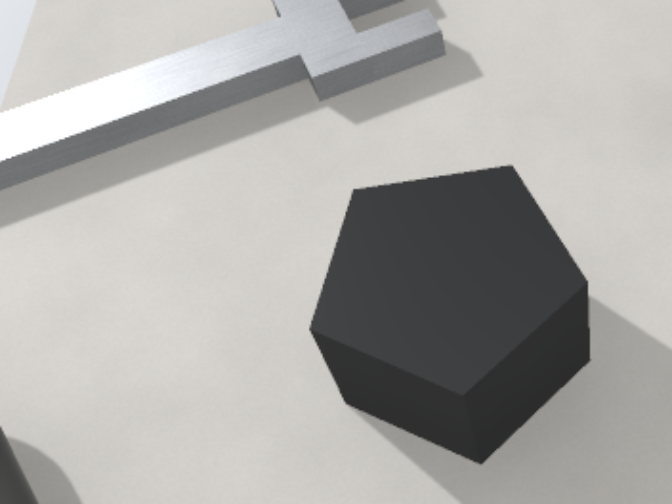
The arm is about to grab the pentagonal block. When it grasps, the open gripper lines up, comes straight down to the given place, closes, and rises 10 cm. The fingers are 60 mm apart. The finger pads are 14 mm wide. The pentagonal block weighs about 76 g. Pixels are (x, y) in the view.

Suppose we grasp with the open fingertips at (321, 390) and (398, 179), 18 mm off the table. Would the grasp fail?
No.
